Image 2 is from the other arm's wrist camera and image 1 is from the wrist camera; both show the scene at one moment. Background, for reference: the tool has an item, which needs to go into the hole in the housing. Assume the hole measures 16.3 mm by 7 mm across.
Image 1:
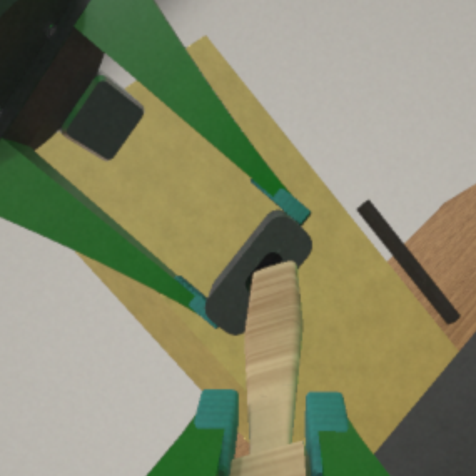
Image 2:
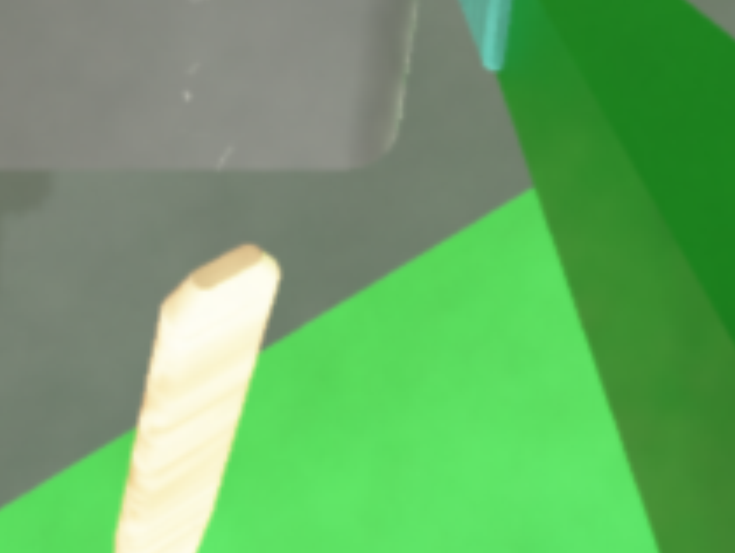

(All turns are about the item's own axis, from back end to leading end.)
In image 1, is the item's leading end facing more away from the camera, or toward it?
Away

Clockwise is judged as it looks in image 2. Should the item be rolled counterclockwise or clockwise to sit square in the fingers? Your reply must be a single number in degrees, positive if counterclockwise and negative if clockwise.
19

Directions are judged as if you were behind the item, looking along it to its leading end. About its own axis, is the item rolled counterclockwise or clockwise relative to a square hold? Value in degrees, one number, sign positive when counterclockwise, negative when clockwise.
19
